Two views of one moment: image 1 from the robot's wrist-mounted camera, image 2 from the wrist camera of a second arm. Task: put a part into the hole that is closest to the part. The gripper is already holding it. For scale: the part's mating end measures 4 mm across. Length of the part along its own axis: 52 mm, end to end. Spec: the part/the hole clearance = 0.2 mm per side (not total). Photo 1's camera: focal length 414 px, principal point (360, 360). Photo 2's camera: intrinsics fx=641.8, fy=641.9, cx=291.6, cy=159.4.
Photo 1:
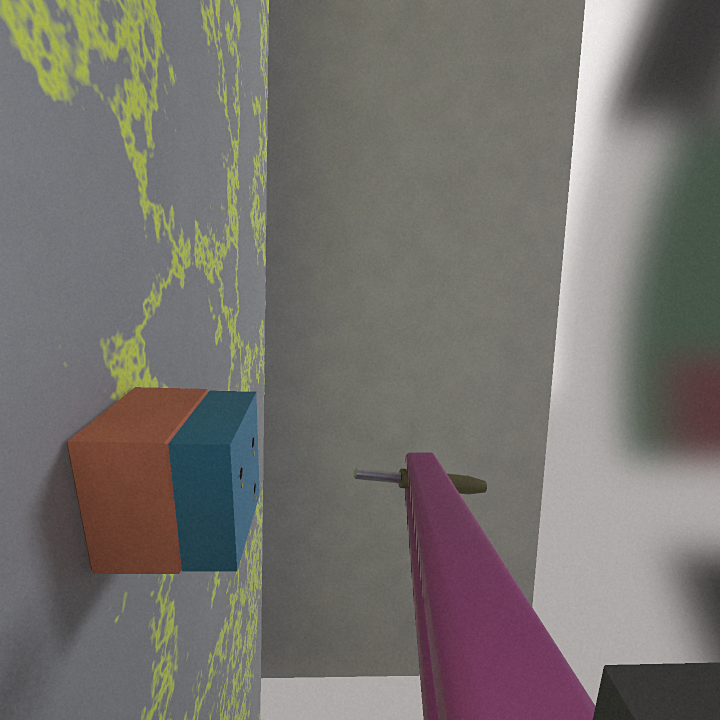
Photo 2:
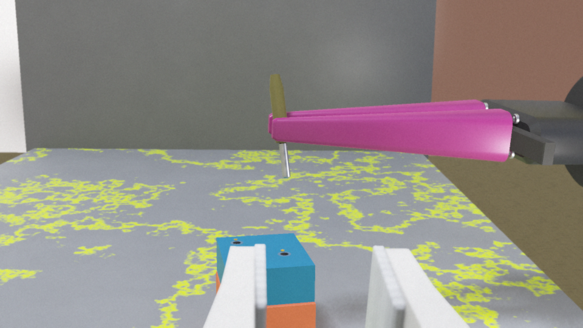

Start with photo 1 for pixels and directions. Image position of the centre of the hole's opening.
(240, 473)
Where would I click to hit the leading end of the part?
(354, 473)
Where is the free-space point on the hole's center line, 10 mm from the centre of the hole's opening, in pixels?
(268, 473)
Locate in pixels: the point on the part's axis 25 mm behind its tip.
(418, 479)
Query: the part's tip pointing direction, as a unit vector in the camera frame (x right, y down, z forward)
[-0.97, -0.15, -0.19]
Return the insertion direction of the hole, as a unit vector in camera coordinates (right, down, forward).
[-1.00, -0.03, -0.06]
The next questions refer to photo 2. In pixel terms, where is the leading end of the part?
(286, 177)
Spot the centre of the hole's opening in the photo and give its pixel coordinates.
(284, 254)
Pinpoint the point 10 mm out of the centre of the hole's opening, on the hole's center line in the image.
(284, 235)
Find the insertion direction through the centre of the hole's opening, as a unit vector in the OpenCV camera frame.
[-0.01, 0.98, 0.20]
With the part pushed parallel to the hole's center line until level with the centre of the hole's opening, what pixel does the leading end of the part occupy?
(286, 254)
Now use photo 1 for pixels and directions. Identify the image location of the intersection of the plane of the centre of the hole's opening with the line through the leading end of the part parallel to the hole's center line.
(240, 471)
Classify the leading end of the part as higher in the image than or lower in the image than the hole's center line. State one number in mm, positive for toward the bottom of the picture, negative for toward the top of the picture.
-1
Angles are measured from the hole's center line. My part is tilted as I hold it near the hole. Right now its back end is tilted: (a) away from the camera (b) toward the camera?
a
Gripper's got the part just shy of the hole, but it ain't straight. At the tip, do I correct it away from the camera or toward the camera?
Away
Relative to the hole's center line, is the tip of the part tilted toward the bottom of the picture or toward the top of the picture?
up
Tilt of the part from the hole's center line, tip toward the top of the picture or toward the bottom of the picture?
up
